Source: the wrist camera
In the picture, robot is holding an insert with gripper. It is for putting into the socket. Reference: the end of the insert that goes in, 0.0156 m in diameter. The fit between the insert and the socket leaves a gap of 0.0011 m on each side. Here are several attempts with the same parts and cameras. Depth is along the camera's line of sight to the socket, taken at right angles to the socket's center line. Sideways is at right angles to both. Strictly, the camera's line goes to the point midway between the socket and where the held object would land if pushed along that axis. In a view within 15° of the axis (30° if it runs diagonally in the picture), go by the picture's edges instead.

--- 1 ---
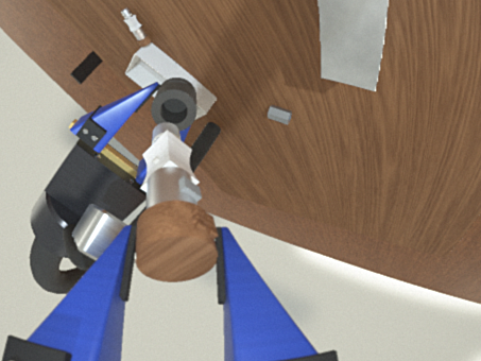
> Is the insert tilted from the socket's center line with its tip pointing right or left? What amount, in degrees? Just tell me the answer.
Left, 7.5°
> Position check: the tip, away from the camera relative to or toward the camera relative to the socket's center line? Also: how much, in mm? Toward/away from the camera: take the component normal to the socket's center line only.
Away, 5 mm
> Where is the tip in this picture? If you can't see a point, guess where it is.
(165, 134)

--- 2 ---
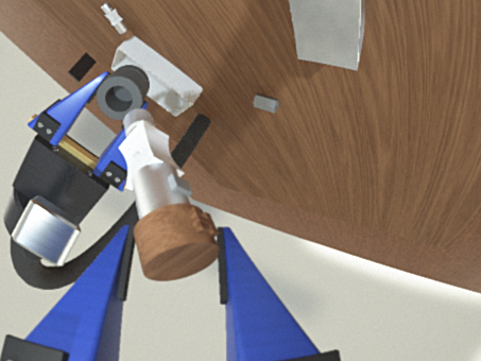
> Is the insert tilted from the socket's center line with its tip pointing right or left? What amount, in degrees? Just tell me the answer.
Left, 20.5°
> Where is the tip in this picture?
(137, 120)

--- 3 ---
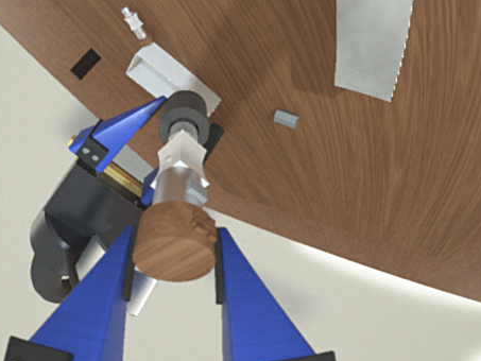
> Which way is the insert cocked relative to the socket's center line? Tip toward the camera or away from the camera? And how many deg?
0.0°
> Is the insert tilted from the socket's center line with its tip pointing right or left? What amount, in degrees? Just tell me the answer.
0.0°
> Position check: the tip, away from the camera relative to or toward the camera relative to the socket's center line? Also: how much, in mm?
0 mm
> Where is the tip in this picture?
(183, 133)

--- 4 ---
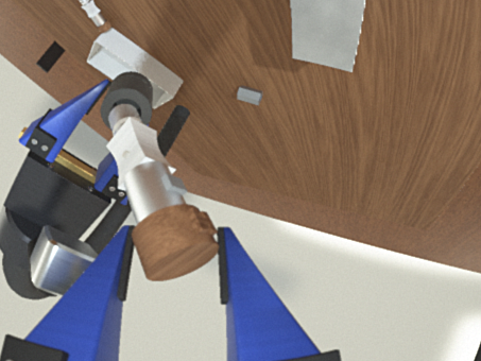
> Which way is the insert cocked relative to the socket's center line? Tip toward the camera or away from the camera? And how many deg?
Toward, 3.0°
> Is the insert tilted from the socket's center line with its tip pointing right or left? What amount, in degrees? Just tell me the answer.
Left, 19.4°
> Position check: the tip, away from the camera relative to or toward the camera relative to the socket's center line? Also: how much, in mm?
Toward, 3 mm
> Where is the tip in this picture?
(123, 115)
